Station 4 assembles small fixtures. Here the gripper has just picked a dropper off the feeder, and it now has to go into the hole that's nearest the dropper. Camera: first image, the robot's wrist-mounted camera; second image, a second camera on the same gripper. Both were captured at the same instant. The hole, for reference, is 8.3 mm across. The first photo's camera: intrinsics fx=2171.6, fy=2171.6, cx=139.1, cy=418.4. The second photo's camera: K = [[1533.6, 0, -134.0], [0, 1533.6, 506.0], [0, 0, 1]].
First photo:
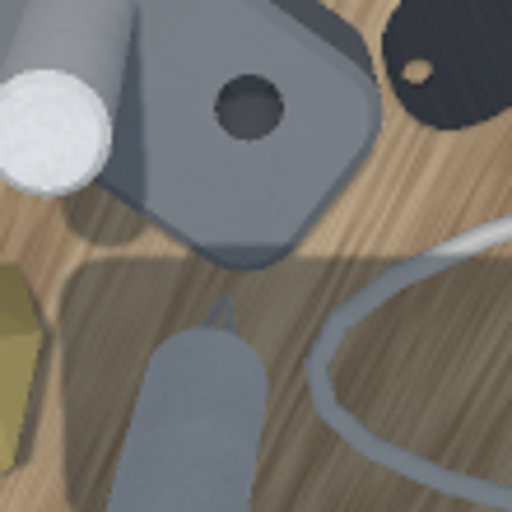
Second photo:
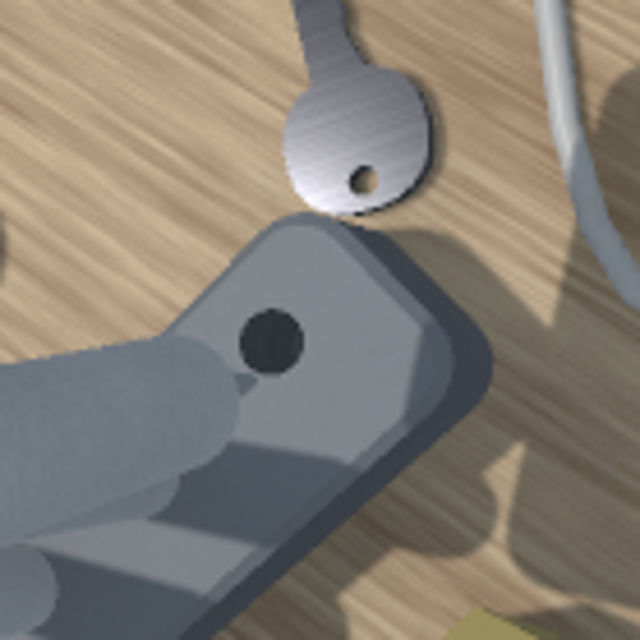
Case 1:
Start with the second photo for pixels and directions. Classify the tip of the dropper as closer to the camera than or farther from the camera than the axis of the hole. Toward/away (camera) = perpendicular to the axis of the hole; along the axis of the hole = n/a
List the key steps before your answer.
The second photo: tip at (250, 380), hole at (271, 342)
The first photo: tip at (224, 299), hole at (249, 107)
Let g be the gap along the axis, d the offset away from the second photo's camera, and s the offset downward in the second photo
s ≈ 4.4 mm
In the second photo it looks 1.7 mm out along the axis: 0.33 g + 0.94 d - 0.03 s = 1.7
In the first photo it looks 20.4 mm out along the axis: 0.26 g - 0.96 d + 0.1 s = 20.4
Solving: g = 36.6 mm, d = -10.9 mm
=> closer
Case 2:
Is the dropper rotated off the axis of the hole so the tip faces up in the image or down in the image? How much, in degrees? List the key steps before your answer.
Tip at (250, 380)
50 mm back along its center line: (36, 442)
If it were straight, that would be at (17, 381)
The difference has a component of 59.7 px down in the image
At about 13.45 px/mm, that's 59.7 / 13.45 = 4.4 mm
Its rear end leans asin(4.4 / 50) = 5° that way, so its tip points up in the image
=> 5 degrees up
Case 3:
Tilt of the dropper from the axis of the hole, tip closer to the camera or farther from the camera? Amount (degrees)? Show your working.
If it were straight, the dropper would be seen about 20° from end-on
It's seen about 19° from end-on
Its rear end leans 20 - 19 = 1° closer to the camera, so its tip points farther from the camera
=> 1 degree farther
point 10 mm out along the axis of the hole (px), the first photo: (249, 130)
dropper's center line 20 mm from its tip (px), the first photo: (207, 376)
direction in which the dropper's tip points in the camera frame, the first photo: [0.12, -0.44, 0.89]
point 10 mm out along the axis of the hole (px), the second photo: (243, 340)
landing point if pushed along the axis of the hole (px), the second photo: (355, 380)
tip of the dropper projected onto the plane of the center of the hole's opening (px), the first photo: (225, 196)
